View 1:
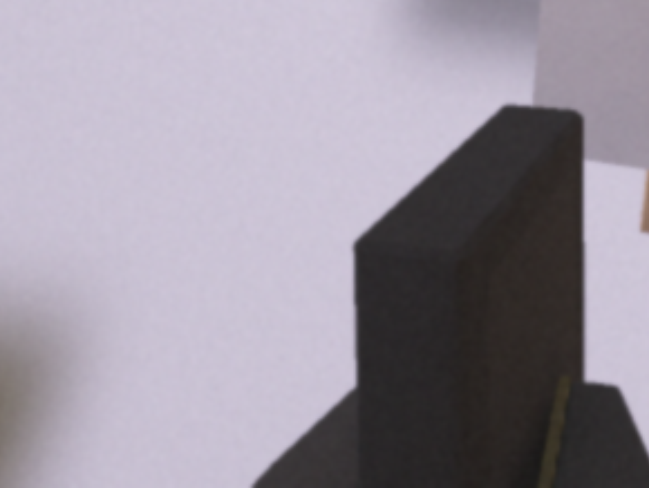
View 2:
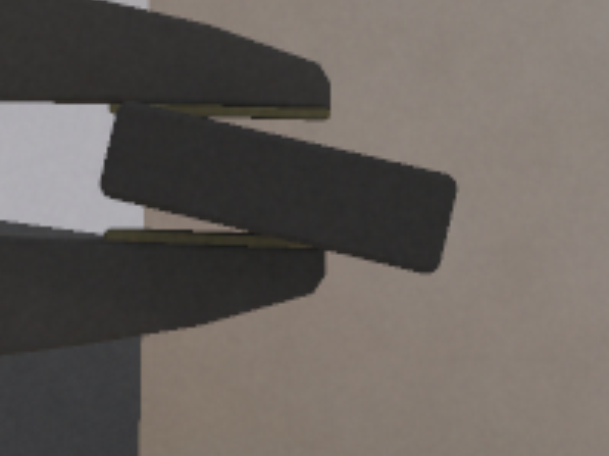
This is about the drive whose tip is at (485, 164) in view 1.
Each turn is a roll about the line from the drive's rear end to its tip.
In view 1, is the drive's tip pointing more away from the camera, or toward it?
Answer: Toward

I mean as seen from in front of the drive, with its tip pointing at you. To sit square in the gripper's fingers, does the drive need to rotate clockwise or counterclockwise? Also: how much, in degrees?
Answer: Counterclockwise, 11°

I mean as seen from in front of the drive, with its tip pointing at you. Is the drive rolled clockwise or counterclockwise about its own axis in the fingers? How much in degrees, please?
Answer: Clockwise, 11°

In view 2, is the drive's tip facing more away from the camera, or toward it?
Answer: Toward

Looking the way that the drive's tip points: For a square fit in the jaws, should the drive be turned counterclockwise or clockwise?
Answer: Clockwise
